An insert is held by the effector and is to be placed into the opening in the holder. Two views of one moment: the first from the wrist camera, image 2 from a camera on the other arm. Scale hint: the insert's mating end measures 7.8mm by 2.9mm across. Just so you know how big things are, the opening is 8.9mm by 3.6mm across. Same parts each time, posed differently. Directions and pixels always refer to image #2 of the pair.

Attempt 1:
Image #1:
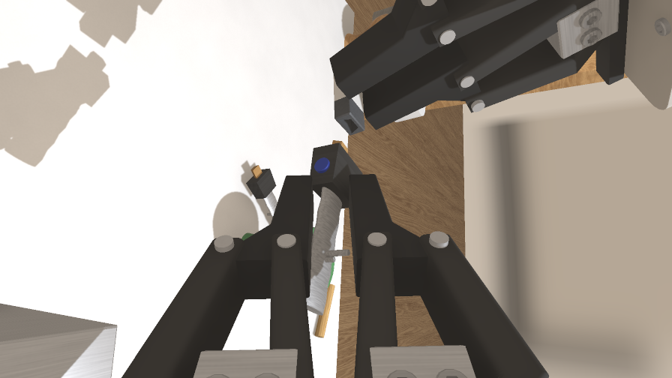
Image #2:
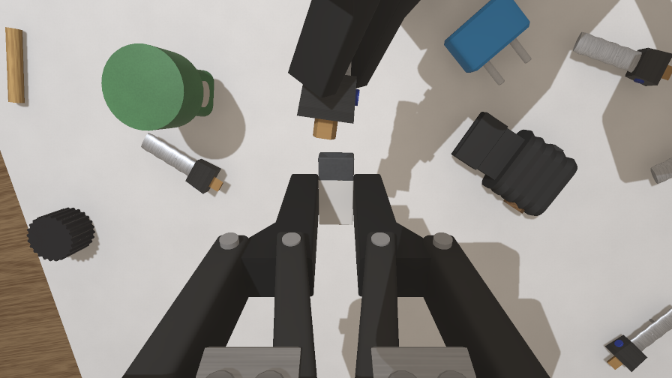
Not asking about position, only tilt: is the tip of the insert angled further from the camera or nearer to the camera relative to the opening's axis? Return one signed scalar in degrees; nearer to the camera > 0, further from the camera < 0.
7
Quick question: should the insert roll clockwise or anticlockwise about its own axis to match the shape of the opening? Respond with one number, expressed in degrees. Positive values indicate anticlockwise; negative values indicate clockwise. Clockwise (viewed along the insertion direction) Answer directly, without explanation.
2

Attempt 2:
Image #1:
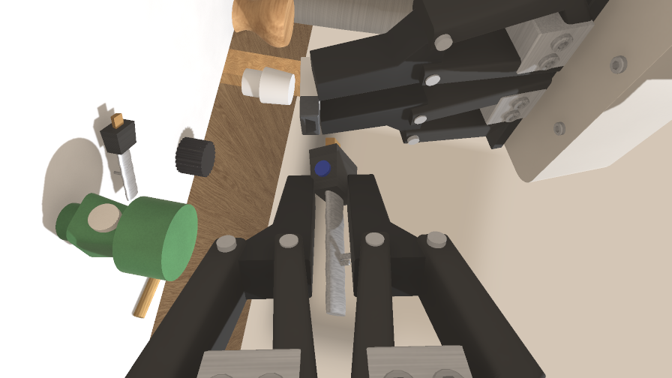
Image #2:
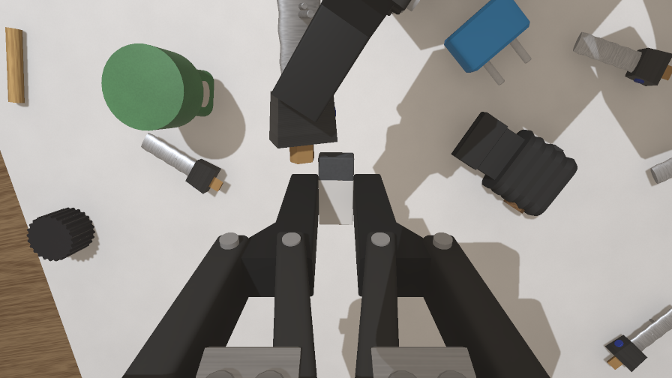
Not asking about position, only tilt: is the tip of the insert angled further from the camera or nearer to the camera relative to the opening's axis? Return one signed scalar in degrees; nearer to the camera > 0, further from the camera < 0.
0
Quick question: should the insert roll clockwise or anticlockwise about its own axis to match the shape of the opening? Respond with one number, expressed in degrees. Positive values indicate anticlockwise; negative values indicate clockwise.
-24

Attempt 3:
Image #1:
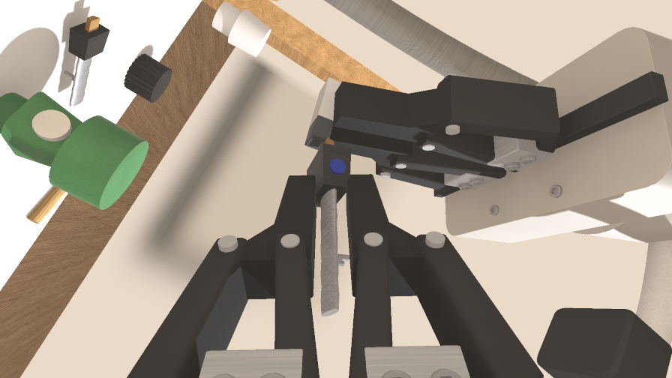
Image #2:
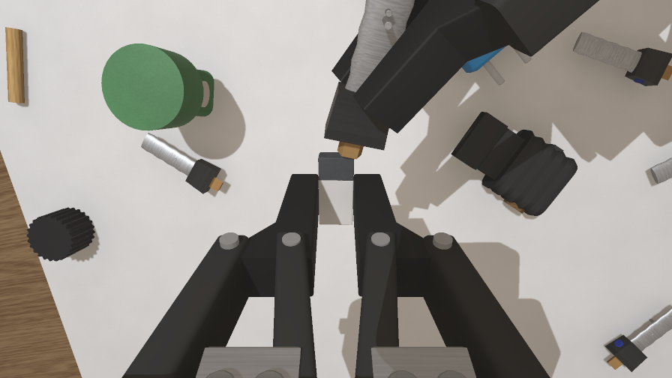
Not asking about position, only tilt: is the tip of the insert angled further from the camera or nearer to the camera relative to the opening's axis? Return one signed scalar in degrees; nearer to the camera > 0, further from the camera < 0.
-10
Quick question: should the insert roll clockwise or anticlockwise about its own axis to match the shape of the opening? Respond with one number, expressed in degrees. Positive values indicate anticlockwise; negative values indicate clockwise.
-1
